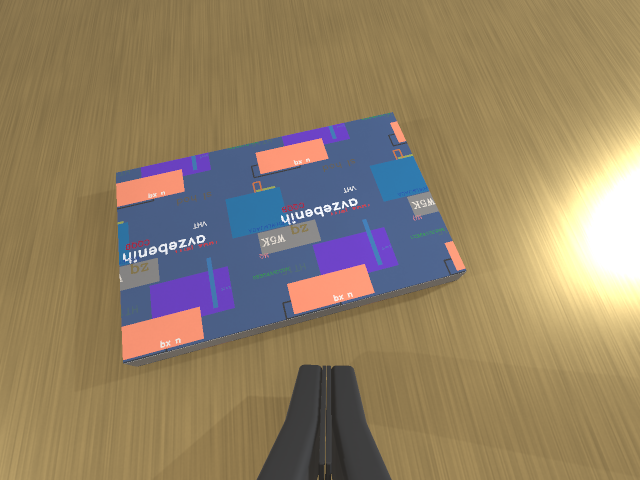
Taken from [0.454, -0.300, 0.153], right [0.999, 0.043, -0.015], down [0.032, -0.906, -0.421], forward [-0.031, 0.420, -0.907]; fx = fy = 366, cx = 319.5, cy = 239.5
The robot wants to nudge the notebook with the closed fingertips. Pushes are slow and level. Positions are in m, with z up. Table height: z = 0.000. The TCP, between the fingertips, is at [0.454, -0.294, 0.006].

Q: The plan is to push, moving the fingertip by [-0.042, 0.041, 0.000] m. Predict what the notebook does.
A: It slides, and turns clockwise by about 20° (seen from above).

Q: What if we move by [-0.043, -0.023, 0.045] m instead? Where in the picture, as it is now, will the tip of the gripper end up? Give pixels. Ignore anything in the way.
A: [143, 476]

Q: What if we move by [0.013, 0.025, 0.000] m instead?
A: [360, 324]
